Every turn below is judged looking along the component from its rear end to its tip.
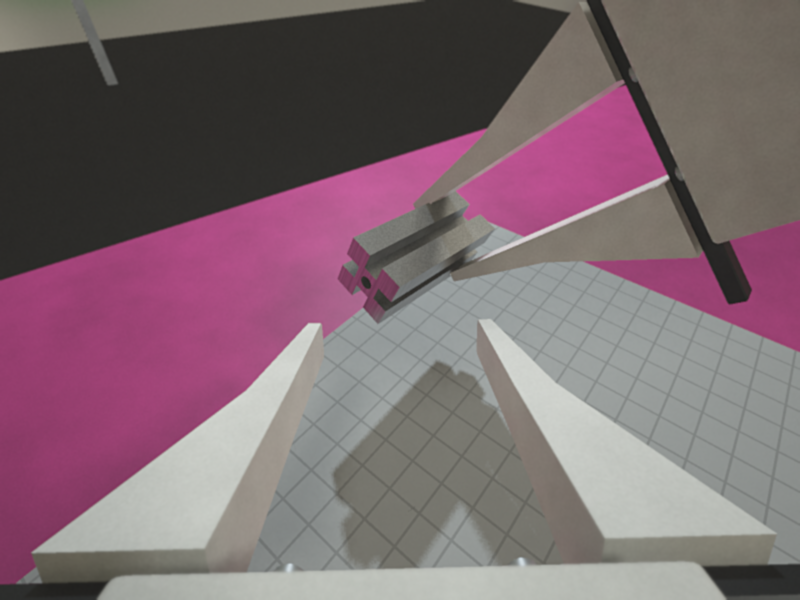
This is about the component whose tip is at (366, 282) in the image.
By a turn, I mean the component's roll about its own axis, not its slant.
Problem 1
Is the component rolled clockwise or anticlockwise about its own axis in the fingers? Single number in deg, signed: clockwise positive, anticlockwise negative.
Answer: 23
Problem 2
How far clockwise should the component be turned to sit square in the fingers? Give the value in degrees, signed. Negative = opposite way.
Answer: -23
